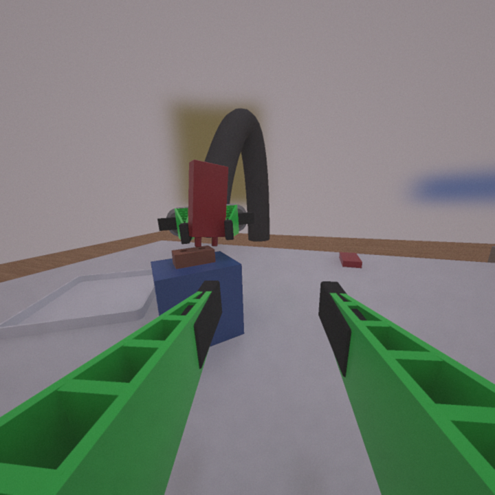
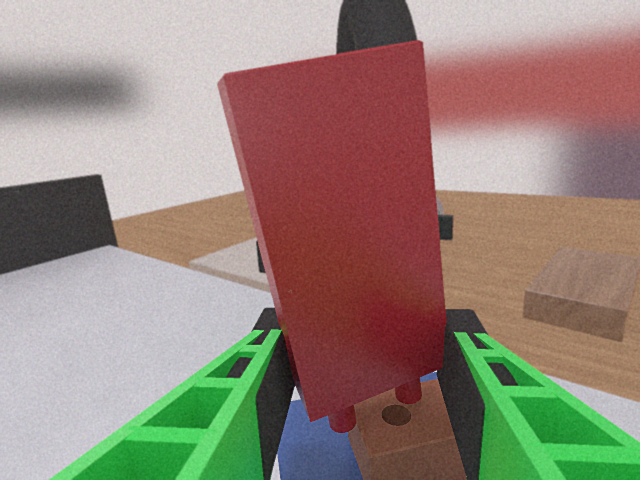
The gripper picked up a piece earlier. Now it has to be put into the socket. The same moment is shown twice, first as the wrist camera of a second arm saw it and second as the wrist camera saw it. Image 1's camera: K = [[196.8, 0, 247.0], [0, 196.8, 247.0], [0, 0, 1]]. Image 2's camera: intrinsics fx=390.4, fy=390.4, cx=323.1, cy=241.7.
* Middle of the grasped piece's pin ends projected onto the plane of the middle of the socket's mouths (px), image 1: [206, 247]
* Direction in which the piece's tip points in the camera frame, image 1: [-0.07, 0.99, 0.15]
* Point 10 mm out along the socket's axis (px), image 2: [430, 371]
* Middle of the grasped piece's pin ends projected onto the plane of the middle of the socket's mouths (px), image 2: [377, 415]
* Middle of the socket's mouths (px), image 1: [193, 249]
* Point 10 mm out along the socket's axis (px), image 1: [191, 239]

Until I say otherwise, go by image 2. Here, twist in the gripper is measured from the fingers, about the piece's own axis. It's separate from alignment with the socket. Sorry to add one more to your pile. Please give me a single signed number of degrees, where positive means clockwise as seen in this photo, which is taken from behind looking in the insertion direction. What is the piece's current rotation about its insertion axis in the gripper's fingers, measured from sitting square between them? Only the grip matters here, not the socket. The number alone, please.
-24

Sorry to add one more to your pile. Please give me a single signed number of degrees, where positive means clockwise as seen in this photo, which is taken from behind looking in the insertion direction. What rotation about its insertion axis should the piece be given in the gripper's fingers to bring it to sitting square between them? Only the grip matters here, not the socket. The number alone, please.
24
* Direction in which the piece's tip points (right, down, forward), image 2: [0.18, 0.92, 0.35]
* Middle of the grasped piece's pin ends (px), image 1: [206, 246]

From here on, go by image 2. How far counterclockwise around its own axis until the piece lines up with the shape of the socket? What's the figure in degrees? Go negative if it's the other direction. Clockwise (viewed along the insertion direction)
-6

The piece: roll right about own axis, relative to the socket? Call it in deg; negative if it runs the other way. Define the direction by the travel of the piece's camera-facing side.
+6
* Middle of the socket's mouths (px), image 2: [429, 407]
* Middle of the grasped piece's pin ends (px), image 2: [376, 409]

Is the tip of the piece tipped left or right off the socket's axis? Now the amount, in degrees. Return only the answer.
Right, 6°

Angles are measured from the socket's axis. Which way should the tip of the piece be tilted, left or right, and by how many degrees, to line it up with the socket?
Left, 6 degrees

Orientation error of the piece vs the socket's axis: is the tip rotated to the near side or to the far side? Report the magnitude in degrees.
Far side, 5°
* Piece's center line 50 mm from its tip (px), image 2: [341, 204]
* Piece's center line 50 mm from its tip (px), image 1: [208, 192]
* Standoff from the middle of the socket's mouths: 1.5 mm

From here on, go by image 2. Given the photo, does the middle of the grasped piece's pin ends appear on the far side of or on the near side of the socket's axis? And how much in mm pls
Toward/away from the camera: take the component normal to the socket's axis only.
Near side, 3.9 mm

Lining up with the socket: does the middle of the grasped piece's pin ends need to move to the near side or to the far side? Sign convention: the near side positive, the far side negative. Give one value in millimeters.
-3.9

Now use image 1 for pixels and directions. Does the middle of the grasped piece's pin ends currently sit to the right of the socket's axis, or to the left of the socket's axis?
Right

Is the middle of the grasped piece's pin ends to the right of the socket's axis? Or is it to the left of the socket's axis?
Right
